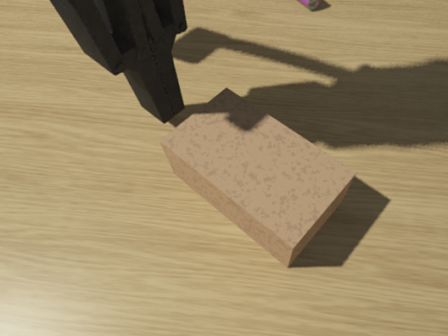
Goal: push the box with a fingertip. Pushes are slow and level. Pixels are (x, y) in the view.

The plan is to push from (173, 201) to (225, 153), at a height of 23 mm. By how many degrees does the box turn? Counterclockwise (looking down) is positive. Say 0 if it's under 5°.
-21
